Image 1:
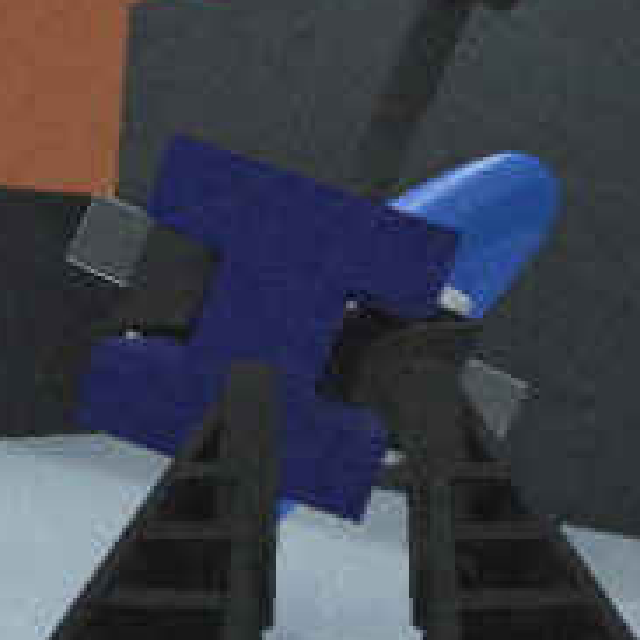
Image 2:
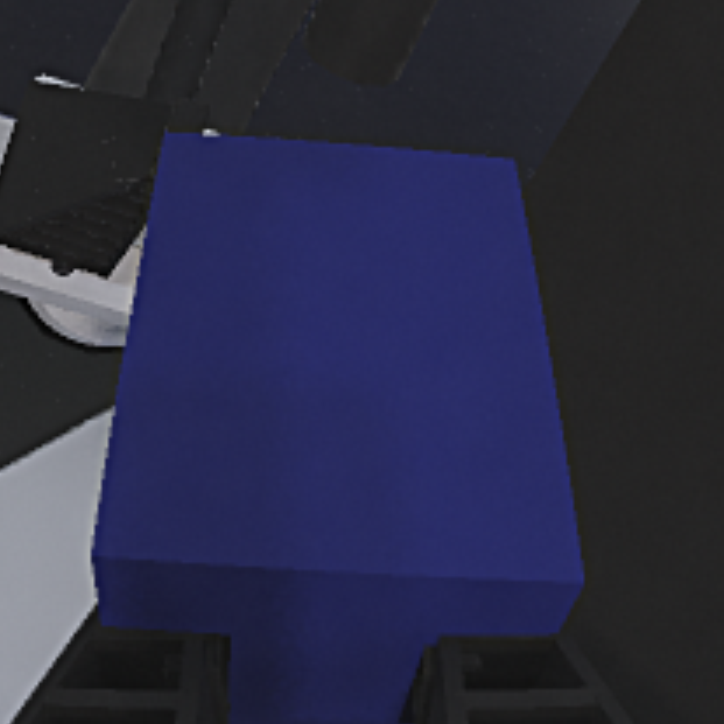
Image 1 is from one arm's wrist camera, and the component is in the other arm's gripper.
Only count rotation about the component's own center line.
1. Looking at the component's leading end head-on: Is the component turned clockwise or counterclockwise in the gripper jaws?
counterclockwise
